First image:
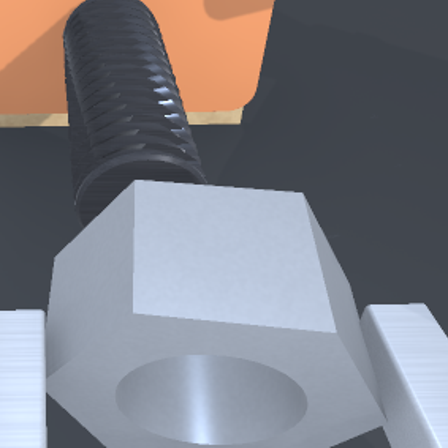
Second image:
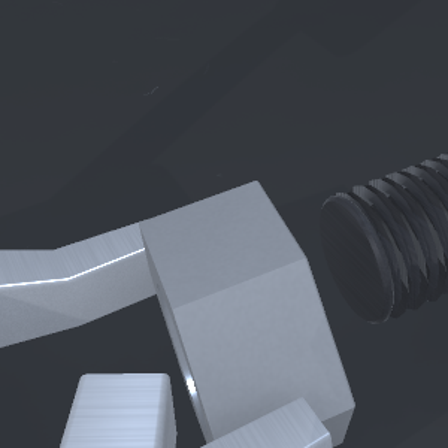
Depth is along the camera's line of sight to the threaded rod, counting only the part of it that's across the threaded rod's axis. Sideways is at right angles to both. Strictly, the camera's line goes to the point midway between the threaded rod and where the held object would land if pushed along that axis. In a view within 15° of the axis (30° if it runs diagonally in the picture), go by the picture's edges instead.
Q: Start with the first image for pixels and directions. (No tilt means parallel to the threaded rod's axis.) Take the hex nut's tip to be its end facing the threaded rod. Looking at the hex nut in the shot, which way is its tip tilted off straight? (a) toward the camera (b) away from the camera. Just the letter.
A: a
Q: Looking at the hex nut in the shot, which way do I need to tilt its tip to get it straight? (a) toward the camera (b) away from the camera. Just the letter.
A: b
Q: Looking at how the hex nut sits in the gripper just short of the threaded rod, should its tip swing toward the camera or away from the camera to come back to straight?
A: Its tip should swing 4° away from the camera.
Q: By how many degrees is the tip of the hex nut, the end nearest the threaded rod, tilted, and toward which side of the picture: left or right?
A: 9° to the right
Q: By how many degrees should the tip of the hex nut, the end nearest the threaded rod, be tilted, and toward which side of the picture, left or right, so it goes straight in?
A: 9° to the left
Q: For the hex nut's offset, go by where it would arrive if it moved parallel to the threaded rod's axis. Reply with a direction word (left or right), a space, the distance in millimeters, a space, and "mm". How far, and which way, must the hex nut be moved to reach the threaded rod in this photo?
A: left 7 mm
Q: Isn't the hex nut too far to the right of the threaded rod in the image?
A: Yes
